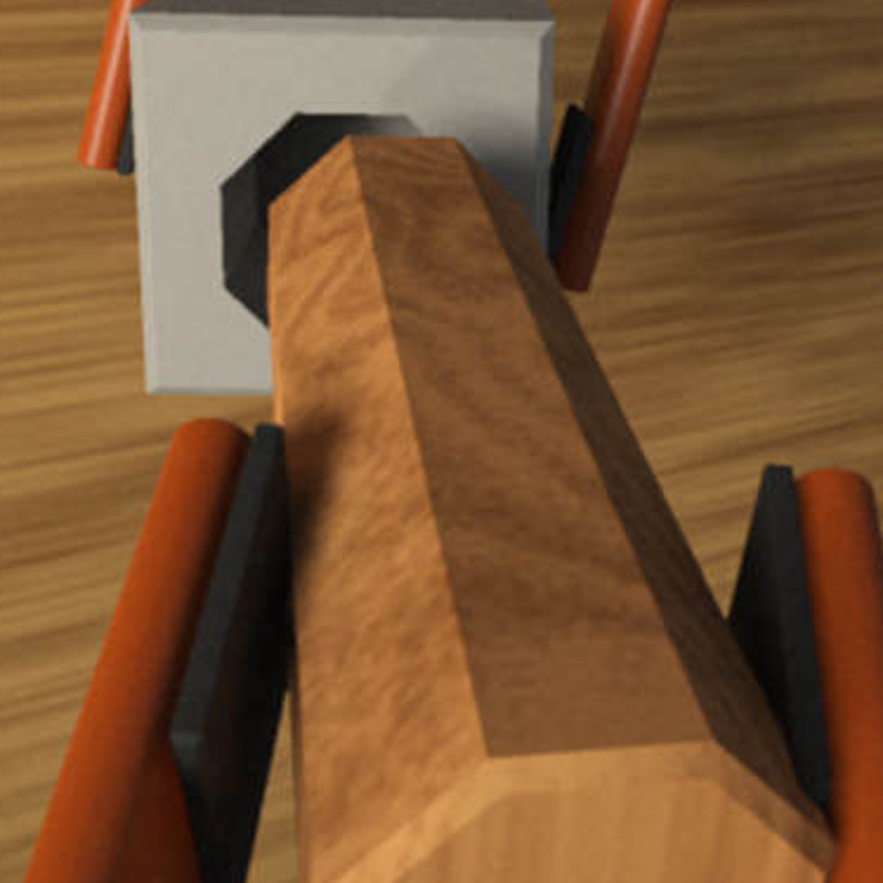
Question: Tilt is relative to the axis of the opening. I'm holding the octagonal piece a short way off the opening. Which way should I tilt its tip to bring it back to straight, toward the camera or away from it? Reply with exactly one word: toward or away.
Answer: away
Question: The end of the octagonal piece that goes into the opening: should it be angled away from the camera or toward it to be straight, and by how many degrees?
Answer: Away from the camera, 5°
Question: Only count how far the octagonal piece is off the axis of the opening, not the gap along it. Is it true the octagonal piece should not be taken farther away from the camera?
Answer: No
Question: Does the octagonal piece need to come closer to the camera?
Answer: No.
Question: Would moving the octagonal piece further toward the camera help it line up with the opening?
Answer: No
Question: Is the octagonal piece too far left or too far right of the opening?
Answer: right
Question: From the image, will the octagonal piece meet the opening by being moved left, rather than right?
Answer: Yes
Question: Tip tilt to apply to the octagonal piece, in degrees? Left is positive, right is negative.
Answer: -11°
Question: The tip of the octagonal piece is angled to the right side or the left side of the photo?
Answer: It is angled to the left side.
